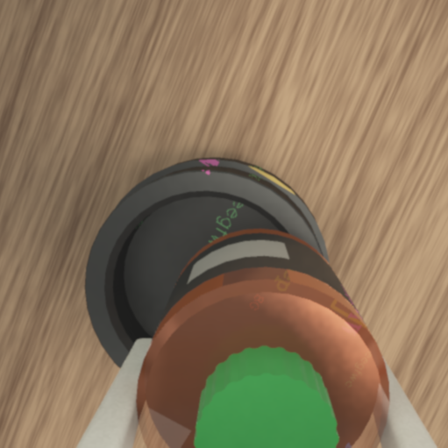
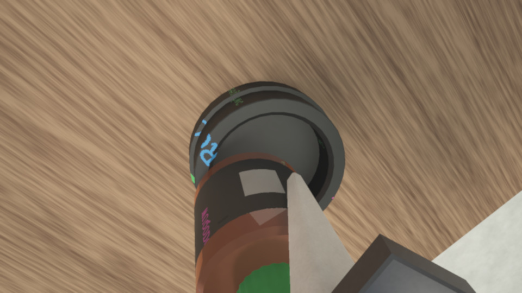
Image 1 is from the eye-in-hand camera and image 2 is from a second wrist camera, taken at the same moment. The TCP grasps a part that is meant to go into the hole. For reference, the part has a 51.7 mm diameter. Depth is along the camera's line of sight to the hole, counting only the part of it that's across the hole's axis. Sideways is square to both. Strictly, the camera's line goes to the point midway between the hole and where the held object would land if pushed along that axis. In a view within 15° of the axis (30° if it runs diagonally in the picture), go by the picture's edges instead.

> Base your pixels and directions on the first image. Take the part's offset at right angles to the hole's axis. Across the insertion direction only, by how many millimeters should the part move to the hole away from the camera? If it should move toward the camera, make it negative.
-2.1 mm

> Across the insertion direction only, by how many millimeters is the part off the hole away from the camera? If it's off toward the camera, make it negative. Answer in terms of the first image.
+2.1 mm

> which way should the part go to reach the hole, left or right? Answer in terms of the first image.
left

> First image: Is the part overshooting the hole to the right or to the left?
right

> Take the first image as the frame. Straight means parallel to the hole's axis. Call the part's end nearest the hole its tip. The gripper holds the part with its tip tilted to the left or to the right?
The tip is tilted to the left.

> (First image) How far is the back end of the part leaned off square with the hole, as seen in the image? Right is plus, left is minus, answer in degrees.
2.8°

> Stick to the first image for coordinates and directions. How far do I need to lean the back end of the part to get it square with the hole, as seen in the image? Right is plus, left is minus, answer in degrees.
-2.8°
